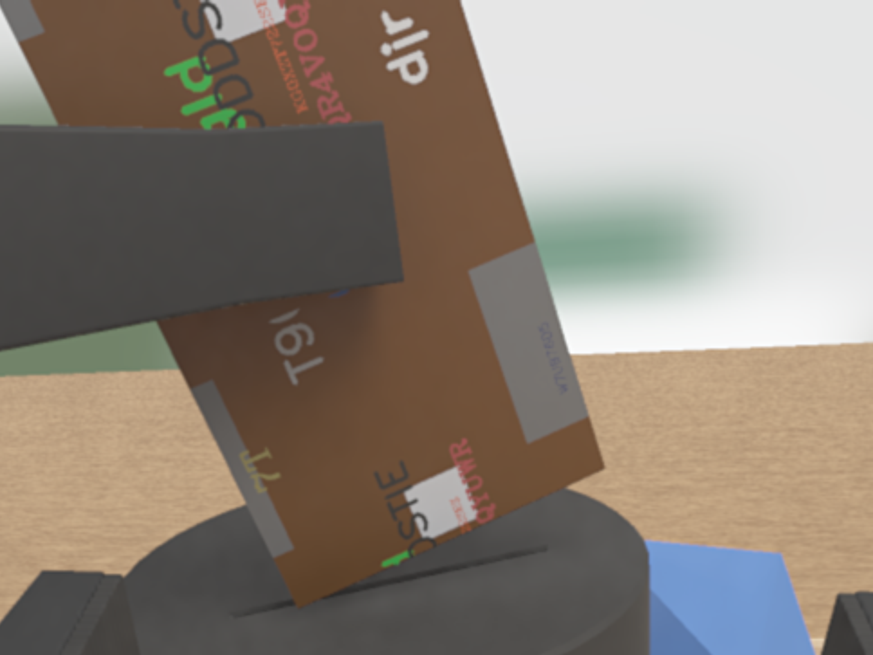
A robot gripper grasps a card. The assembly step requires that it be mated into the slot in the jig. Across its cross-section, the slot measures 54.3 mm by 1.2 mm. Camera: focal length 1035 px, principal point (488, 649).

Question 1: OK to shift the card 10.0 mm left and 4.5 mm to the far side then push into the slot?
No. Swing the card's upper end 15° right, pivoting on its tip. Twist it 2° counterclockwise, as seen from its upper end. Then make that move, and slide it straight in.
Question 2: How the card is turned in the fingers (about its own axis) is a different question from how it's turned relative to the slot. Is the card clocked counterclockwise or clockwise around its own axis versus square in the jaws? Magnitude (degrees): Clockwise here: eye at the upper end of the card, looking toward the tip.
Clockwise, 13°
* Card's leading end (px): (454, 537)
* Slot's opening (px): (397, 579)
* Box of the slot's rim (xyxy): [239, 547, 543, 615]
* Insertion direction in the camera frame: [0.07, 0.87, 0.48]
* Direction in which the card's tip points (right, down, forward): [0.33, 0.82, 0.46]
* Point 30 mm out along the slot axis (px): (374, 401)
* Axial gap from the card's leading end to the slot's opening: 8.3 mm
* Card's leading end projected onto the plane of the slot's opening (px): (458, 584)
